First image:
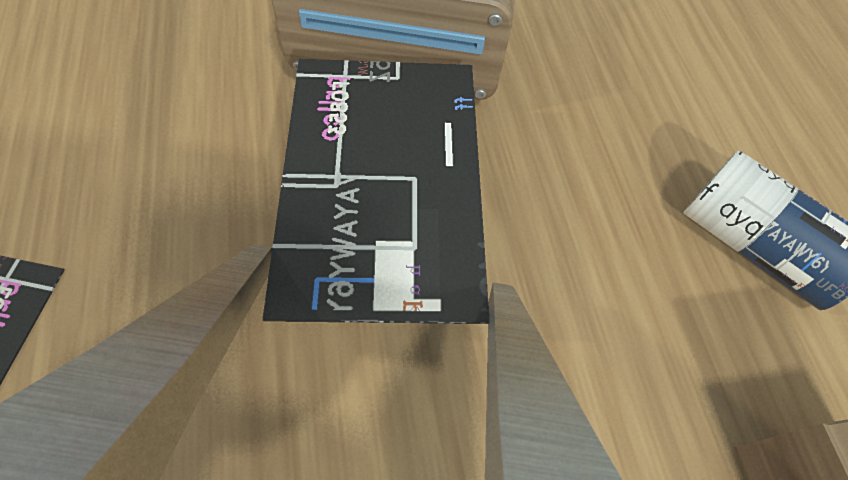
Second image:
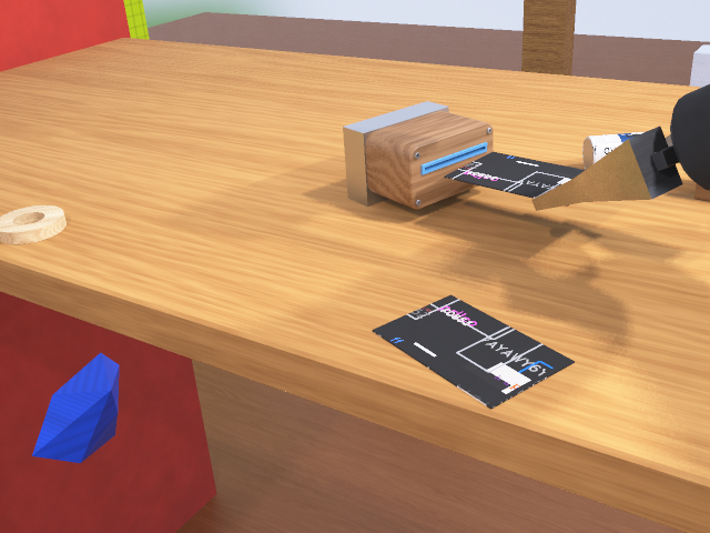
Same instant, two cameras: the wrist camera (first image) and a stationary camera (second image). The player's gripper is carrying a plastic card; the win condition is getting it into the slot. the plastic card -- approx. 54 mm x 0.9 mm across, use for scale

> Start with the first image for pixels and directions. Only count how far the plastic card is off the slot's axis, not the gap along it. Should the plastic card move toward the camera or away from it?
toward

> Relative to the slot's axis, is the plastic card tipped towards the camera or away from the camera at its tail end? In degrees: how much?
Towards, 2°

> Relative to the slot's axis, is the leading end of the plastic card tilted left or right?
Left
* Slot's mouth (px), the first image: (391, 33)
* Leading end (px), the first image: (386, 62)
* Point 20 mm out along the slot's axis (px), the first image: (379, 79)
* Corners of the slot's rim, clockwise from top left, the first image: (305, 17), (477, 43), (476, 49), (306, 23)
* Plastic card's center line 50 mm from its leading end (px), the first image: (381, 196)
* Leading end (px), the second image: (469, 164)
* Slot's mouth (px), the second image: (455, 158)
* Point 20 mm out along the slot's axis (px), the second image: (478, 165)
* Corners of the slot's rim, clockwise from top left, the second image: (424, 167), (485, 145), (485, 149), (424, 171)
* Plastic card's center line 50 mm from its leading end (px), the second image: (536, 178)
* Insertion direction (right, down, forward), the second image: [-0.62, -0.33, 0.71]
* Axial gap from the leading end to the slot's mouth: 11.5 mm
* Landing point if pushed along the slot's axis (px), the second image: (456, 160)
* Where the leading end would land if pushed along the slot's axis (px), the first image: (392, 36)
